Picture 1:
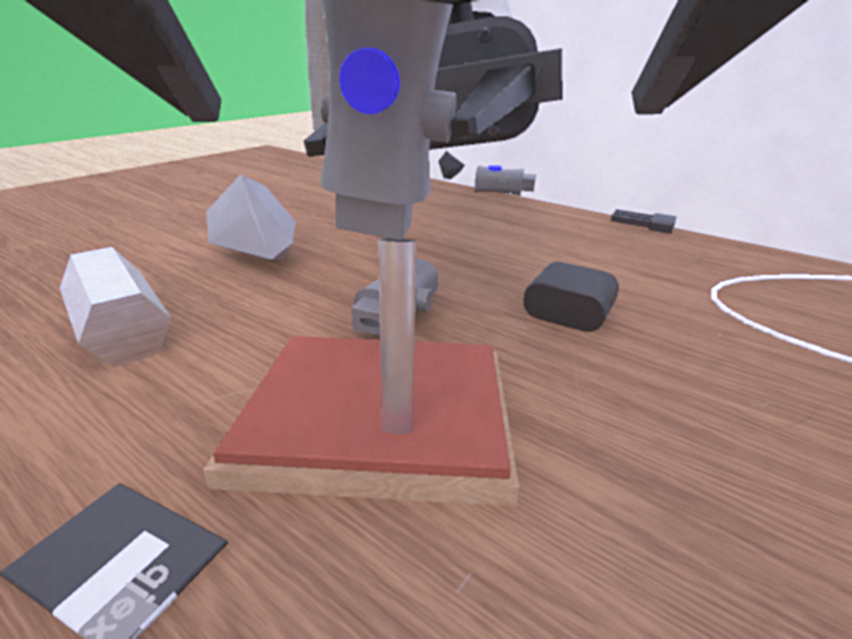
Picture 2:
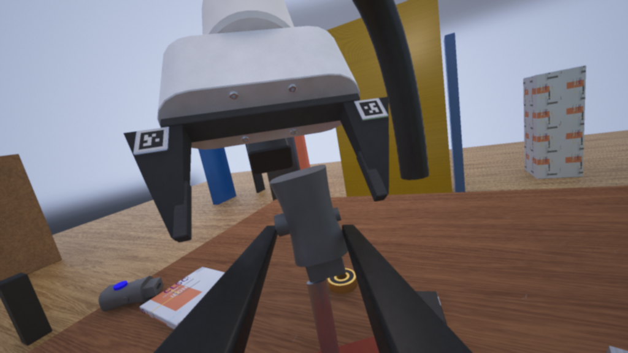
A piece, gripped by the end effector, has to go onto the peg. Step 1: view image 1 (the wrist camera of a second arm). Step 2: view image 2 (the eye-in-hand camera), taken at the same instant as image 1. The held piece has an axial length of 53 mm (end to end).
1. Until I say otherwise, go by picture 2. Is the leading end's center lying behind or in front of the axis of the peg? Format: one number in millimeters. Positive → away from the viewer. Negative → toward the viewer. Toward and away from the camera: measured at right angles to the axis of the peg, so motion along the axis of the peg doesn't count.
0.6
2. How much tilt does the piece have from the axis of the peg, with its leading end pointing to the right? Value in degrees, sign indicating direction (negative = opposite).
6
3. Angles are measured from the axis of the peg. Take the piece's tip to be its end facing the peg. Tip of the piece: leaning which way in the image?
Right
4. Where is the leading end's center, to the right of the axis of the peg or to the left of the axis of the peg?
right
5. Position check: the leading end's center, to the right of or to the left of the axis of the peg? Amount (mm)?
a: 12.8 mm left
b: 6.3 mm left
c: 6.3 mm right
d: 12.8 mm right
c
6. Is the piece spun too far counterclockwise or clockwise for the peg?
Clockwise
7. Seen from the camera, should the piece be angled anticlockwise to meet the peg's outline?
Yes
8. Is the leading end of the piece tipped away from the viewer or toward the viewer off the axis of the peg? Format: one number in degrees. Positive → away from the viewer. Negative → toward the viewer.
-7
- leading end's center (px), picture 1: (374, 226)
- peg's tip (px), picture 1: (397, 240)
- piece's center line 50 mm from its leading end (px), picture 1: (386, 11)
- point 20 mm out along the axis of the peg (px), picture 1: (397, 164)
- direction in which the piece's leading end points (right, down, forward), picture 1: [-0.11, 0.84, 0.53]
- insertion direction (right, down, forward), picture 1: [-0.02, 0.91, 0.41]
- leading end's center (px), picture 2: (327, 271)
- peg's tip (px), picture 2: (316, 280)
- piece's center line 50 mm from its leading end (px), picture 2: (299, 179)
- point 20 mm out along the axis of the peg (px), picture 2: (309, 246)
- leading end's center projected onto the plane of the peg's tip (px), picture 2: (328, 277)
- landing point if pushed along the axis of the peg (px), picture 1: (374, 239)
